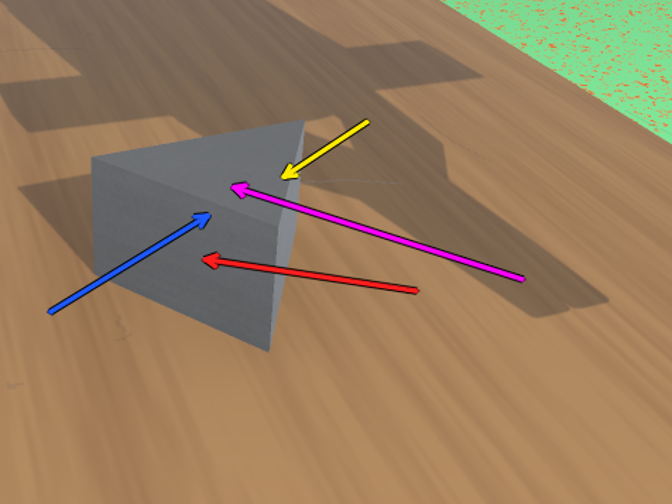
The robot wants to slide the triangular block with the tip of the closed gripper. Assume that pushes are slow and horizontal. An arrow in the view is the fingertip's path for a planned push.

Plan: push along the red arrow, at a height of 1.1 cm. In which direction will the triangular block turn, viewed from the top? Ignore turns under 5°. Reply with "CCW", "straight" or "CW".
CW
